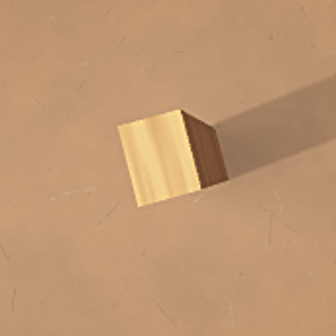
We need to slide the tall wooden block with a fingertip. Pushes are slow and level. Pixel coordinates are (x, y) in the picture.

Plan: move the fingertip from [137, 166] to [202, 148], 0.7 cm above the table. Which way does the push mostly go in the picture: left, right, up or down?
right

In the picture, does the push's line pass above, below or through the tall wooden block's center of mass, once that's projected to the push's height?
Above it

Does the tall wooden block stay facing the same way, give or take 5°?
No.
